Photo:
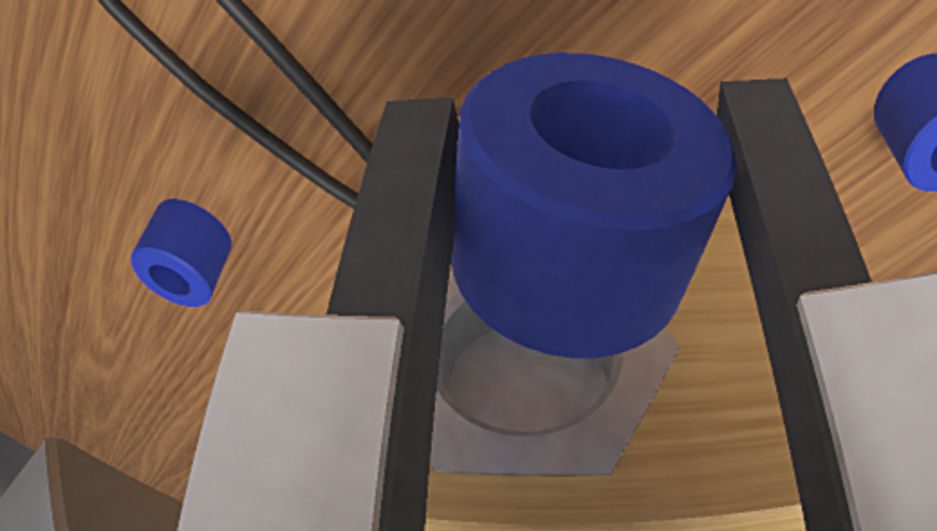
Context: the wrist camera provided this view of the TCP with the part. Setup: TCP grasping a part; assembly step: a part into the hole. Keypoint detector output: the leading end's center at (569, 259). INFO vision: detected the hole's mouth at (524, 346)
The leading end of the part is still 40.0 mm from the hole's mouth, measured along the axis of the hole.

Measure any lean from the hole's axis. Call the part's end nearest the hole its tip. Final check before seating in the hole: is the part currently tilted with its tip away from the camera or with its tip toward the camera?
It is tilted with its tip 3° toward the camera.
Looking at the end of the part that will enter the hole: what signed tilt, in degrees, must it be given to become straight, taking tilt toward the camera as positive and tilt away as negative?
-3°
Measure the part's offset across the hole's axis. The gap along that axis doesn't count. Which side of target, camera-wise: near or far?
Near.
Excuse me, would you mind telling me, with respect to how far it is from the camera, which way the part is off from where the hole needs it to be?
Too near the camera
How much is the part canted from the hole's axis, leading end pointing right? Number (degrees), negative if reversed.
-8
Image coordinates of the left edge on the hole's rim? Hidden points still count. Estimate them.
(435, 345)
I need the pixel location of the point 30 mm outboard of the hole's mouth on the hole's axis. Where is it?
(519, 266)
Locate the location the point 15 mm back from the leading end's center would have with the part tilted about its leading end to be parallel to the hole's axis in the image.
(572, 197)
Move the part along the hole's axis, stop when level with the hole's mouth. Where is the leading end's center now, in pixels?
(565, 371)
